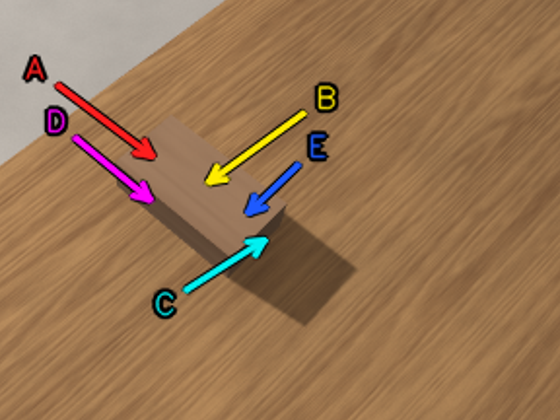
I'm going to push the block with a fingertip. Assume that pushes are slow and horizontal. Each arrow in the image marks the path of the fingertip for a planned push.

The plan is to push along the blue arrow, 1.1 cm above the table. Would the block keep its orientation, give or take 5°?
No
